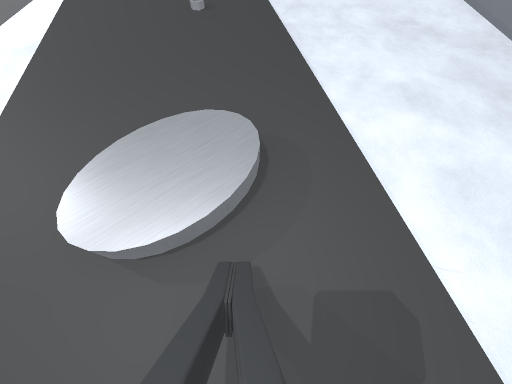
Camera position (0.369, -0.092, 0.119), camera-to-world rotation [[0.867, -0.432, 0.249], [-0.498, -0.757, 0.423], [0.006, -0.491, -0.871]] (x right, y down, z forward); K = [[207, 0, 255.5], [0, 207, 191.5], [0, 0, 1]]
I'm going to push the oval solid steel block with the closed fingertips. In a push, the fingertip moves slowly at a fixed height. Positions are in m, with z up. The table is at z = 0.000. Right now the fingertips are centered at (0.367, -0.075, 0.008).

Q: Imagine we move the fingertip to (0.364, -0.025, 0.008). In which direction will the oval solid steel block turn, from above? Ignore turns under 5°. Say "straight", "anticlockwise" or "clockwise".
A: straight

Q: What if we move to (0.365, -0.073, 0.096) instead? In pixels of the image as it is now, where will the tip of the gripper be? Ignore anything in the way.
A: (155, 180)
